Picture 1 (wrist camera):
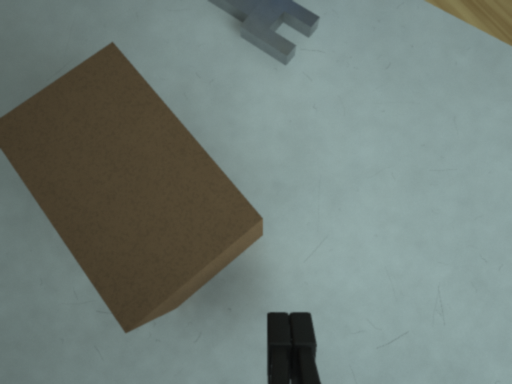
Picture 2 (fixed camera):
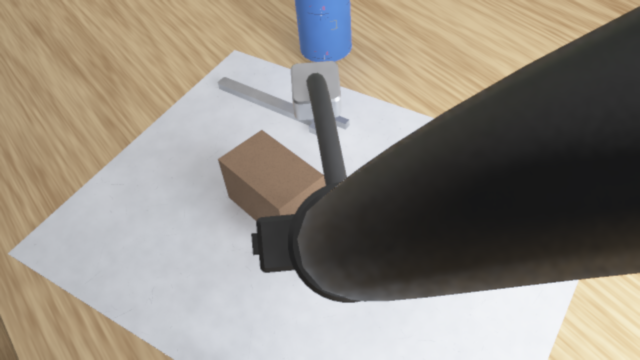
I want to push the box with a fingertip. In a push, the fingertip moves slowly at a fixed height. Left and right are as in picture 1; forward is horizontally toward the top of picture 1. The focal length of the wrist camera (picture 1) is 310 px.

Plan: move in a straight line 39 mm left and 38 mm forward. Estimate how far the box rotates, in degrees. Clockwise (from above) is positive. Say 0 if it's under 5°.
0
